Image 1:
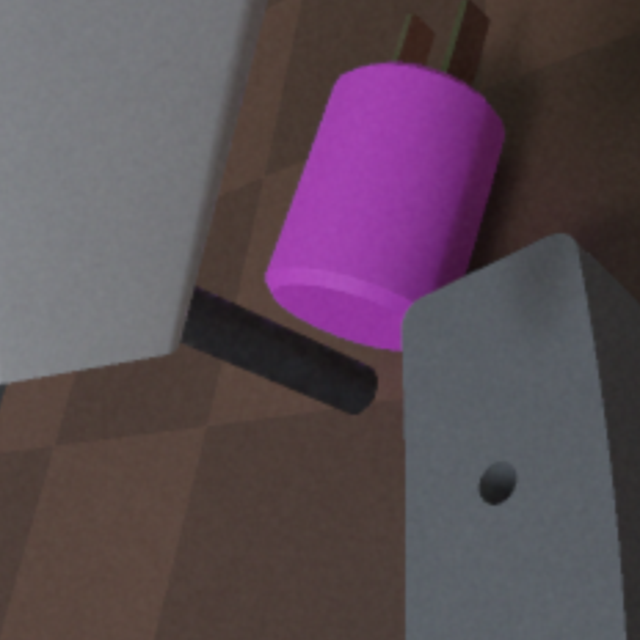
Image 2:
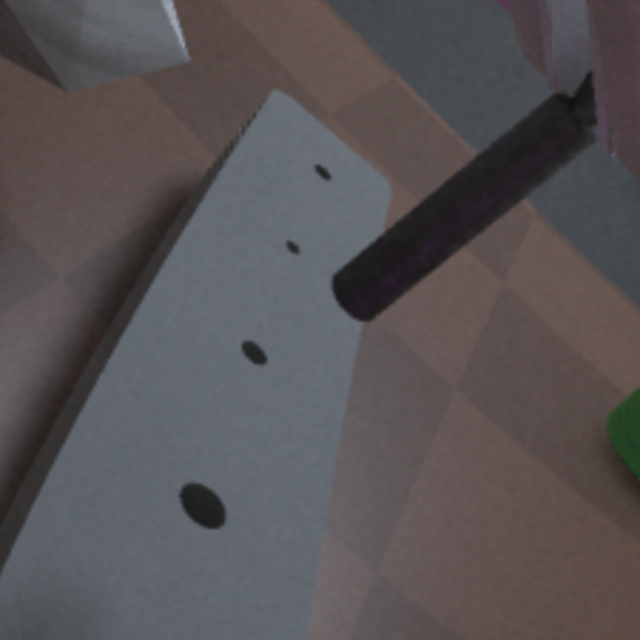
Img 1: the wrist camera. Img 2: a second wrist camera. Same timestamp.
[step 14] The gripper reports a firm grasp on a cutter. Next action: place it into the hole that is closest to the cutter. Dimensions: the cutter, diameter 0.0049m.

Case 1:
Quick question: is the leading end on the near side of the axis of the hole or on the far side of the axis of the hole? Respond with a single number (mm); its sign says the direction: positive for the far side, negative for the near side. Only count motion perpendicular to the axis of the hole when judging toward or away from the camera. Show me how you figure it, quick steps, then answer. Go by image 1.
Image 1: leading end at (363, 391), hole at (497, 483)
Image 2: leading end at (348, 300), hole at (203, 505)
Let g be the gap along the axis, d the offset away from image 1's camera, and s the offset downward in image 1
s ≈ -1.2 mm
In image 1 it looks 14.9 mm out along the axis: 0.62 g + 0.79 d + 0.01 s = 14.9
In image 2 it looks 20.3 mm out along the axis: 0.74 g - 0.27 d + 0.61 s = 20.3
Solving: g = 27.4 mm, d = -2.7 mm
So: -2.7
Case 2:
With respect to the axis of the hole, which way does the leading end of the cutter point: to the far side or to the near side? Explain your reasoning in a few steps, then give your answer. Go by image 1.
If it were straight, the cutter would be seen about 48° from end-on
It's seen about 53° from end-on
Its rear end leans 53 - 48 = 5° to the far side, so its leading end points to the near side
So: near side
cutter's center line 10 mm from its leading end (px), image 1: (279, 354)
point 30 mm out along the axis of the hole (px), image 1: (322, 383)
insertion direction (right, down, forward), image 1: [0.79, 0.39, 0.47]
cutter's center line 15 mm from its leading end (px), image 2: (484, 189)
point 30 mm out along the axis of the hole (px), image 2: (393, 304)
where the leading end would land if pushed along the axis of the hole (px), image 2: (181, 485)
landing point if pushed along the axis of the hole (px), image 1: (518, 482)
